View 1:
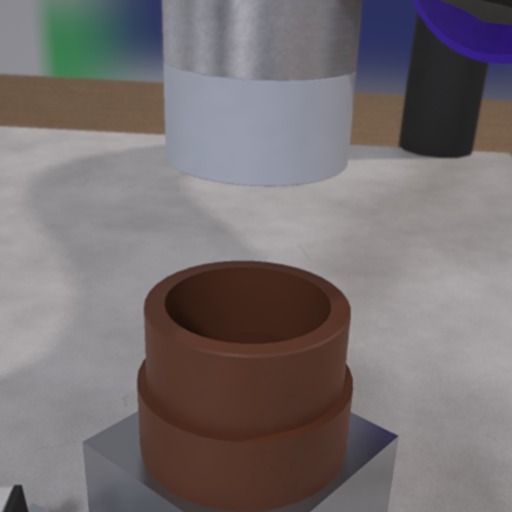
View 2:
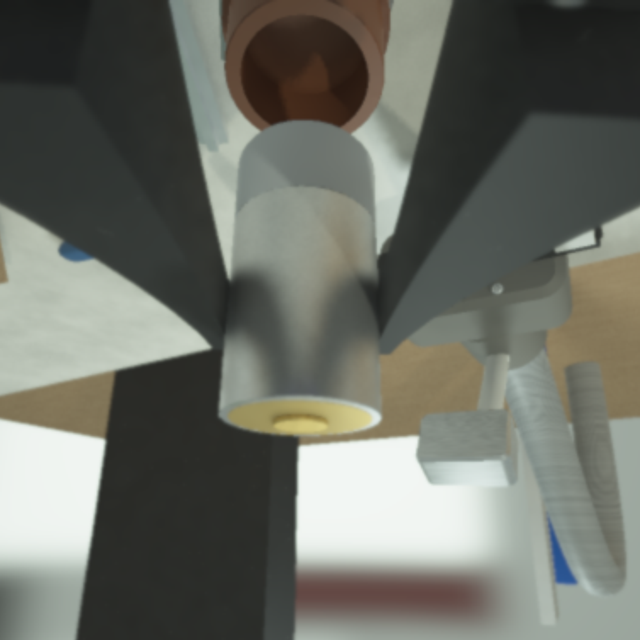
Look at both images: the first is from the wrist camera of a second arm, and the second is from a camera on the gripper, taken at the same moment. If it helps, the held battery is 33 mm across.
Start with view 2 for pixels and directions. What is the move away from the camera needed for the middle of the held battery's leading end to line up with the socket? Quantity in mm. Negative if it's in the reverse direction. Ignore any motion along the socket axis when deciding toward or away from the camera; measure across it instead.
-0.1

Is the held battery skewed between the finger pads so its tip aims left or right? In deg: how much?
0°

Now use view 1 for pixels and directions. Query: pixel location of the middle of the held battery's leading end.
(257, 158)

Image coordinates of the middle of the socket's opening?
(248, 301)

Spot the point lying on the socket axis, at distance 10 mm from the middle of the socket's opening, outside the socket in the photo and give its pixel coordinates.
(249, 256)

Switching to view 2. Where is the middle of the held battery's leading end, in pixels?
(306, 177)

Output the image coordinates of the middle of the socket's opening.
(305, 83)

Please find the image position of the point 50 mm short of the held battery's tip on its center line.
(302, 370)

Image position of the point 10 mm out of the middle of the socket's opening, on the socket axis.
(304, 113)

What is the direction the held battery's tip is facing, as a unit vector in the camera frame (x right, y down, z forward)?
[0.01, -0.96, 0.28]

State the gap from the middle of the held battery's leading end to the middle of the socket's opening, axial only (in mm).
29.6 mm

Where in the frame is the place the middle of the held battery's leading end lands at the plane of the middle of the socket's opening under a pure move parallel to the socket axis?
(309, 84)

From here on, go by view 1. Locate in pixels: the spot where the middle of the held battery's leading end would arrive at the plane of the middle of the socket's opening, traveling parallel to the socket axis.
(252, 303)
